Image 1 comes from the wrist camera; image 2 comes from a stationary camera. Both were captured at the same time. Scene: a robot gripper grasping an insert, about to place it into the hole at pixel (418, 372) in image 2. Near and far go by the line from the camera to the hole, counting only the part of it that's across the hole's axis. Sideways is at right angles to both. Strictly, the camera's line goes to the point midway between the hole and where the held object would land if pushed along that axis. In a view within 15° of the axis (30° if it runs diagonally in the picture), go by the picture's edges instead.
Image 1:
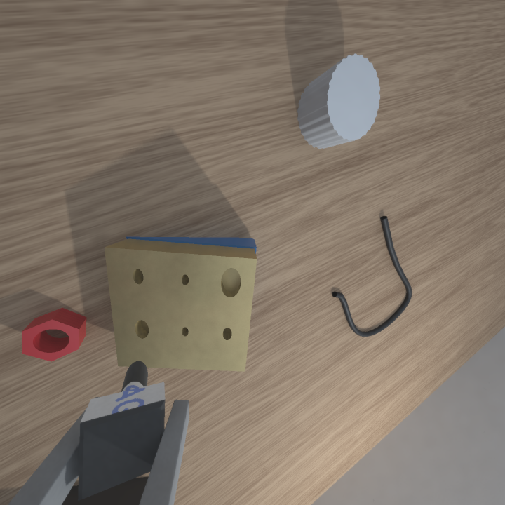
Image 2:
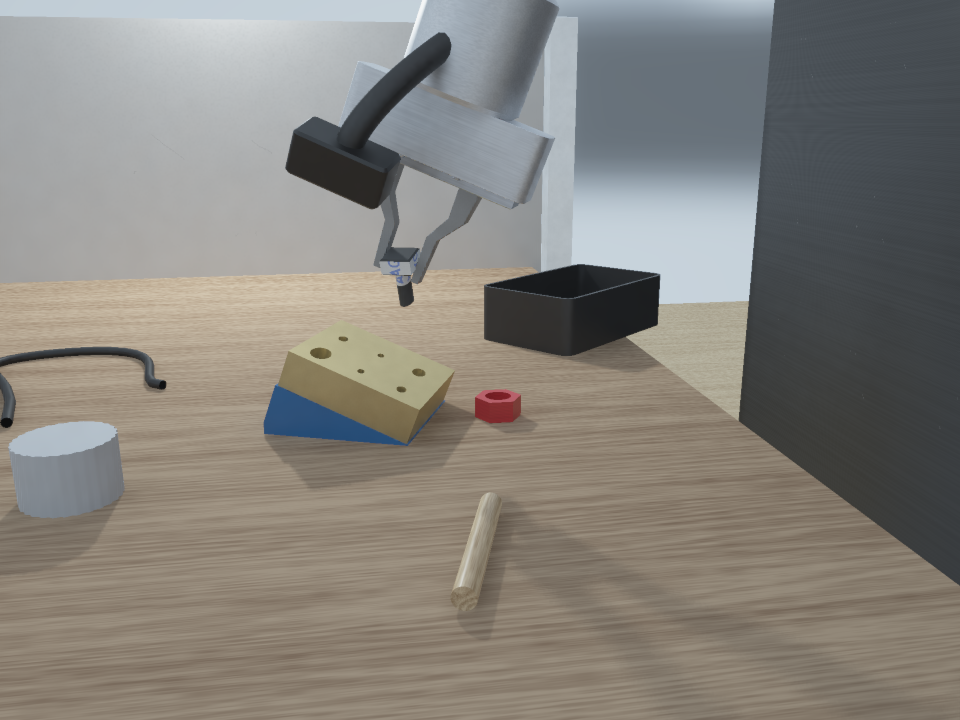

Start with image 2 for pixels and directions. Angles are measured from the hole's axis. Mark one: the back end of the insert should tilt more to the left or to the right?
right
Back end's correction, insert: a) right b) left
a
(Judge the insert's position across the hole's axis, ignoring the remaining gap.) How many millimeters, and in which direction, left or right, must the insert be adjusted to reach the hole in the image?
21.8 mm, right
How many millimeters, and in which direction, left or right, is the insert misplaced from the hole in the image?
21.8 mm, left
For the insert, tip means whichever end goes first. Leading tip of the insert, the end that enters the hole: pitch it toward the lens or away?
Toward the lens
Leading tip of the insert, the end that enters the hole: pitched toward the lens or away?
Away
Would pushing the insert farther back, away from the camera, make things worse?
No
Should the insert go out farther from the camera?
Yes
